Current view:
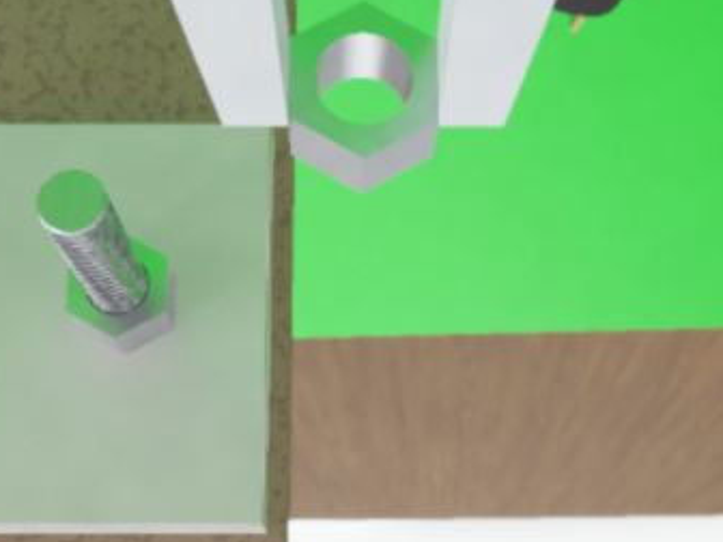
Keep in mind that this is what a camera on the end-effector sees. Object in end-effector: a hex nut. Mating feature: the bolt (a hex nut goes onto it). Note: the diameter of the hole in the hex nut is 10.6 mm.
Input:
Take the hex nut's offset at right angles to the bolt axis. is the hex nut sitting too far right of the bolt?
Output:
yes

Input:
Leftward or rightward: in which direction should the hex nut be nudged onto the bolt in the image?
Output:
Leftward

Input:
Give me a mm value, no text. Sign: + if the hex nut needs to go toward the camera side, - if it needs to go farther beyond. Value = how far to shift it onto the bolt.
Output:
-13

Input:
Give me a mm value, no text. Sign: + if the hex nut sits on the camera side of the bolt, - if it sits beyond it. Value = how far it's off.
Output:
13
